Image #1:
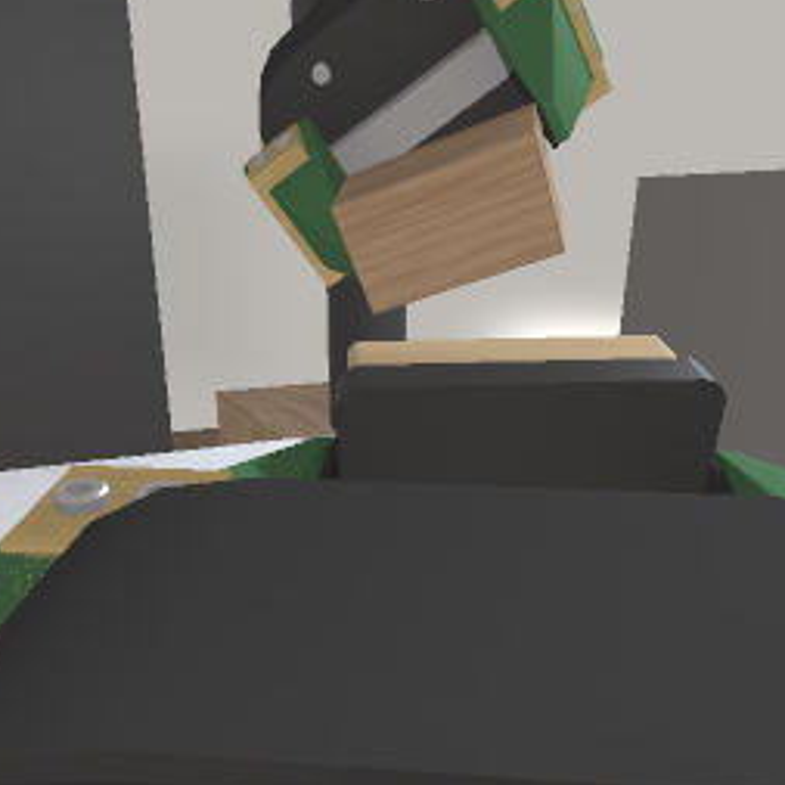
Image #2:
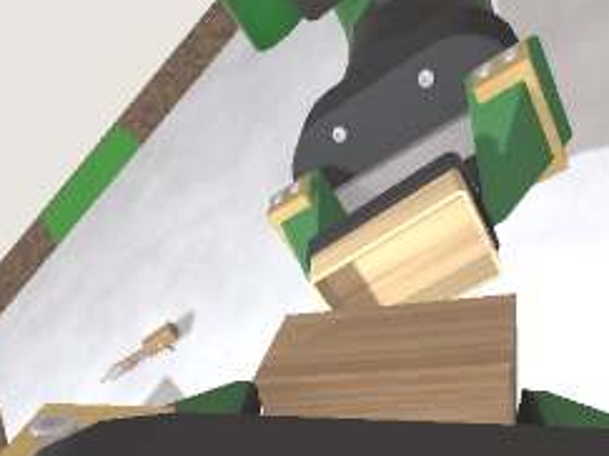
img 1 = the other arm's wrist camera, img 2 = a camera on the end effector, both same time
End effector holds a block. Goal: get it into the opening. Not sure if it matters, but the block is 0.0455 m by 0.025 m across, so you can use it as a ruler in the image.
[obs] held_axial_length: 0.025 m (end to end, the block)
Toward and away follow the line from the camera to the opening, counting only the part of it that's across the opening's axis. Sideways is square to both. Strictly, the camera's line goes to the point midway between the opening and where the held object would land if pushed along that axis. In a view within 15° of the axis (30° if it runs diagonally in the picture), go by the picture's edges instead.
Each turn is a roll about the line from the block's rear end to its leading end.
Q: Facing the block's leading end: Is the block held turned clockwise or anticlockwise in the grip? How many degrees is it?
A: 12 deg clockwise
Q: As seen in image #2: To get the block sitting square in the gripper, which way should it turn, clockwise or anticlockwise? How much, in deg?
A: 12 deg clockwise
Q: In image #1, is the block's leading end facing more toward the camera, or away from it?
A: toward
